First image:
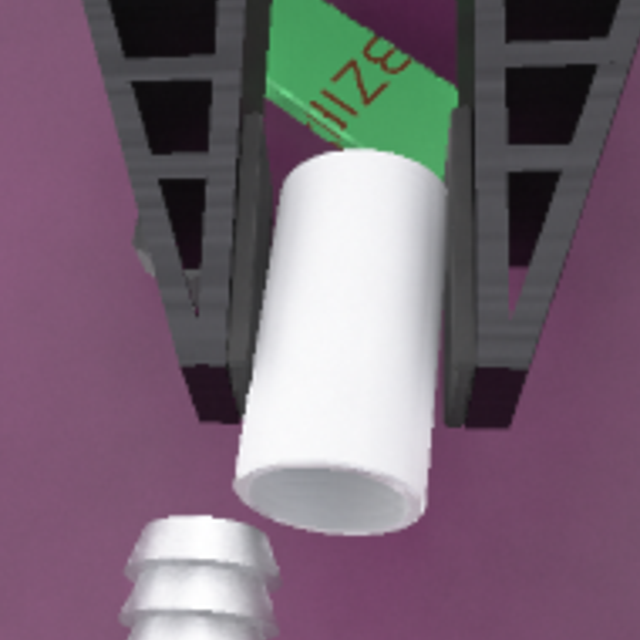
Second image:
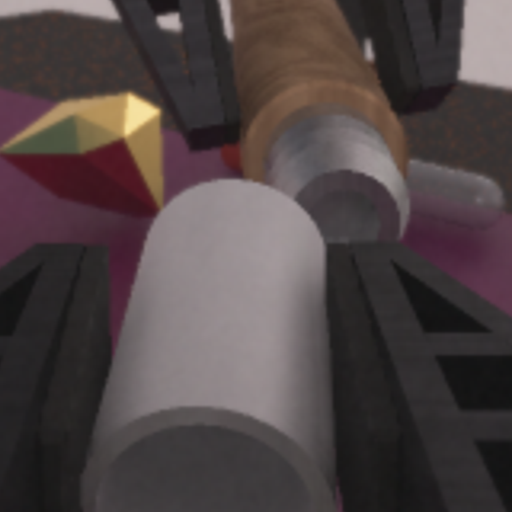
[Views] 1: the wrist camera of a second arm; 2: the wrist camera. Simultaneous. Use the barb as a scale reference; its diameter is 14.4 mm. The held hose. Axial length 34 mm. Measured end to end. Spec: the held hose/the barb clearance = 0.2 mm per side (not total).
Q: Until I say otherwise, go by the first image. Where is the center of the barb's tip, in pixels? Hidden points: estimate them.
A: [205, 534]

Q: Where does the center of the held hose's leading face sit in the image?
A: [327, 500]

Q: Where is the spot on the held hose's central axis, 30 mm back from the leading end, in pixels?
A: [360, 232]

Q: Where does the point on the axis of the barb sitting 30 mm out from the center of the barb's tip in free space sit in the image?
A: [226, 247]

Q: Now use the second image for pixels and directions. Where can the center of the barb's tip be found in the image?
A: [343, 224]

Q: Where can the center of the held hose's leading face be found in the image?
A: [234, 262]

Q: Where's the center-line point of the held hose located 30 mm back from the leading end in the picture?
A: [209, 483]

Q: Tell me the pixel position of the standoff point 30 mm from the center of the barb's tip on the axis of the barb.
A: [392, 392]

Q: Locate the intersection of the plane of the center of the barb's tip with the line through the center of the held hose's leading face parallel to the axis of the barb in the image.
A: [234, 243]

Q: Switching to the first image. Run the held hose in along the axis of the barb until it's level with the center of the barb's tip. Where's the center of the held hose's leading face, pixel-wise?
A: [326, 545]

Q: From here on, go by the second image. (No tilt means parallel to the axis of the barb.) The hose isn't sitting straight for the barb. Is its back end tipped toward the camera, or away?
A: Away

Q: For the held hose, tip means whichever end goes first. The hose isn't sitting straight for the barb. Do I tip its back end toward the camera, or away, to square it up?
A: Toward

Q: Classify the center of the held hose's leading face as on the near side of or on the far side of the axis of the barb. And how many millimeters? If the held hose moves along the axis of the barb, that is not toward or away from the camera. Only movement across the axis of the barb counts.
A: far side, 0.3 mm

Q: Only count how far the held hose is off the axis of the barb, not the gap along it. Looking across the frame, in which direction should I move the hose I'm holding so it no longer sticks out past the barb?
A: To the right.

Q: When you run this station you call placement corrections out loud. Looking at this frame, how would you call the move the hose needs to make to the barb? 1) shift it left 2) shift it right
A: 2

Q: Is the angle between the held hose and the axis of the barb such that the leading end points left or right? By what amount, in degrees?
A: right, 5°

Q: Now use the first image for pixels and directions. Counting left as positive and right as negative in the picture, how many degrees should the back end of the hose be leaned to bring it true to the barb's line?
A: 5°

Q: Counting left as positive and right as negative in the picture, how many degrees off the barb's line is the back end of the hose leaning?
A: -5°

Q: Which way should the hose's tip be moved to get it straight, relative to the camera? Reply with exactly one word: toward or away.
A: away
